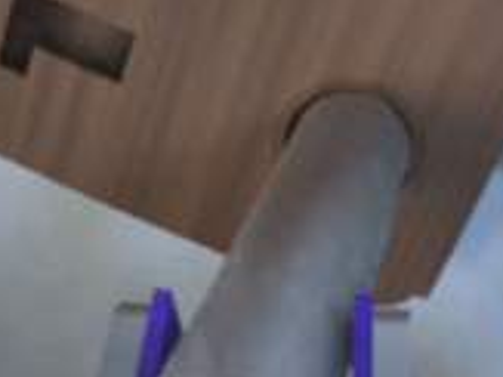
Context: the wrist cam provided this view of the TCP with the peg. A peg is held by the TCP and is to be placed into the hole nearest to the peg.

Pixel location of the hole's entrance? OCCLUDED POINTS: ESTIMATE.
x=348, y=151
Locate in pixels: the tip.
x=354, y=139
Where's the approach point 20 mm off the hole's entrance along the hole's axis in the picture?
x=336, y=208
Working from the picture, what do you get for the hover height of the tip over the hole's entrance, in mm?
1.9 mm
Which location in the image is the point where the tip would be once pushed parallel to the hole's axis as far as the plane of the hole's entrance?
x=355, y=134
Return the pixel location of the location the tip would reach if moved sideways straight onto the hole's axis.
x=347, y=156
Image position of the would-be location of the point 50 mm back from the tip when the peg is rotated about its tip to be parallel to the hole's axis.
x=316, y=311
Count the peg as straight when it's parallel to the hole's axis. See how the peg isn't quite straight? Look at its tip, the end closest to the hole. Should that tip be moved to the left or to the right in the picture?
Left
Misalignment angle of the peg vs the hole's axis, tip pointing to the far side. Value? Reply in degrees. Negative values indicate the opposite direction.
-1
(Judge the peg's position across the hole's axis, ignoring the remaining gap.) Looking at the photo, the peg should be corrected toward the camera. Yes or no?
No
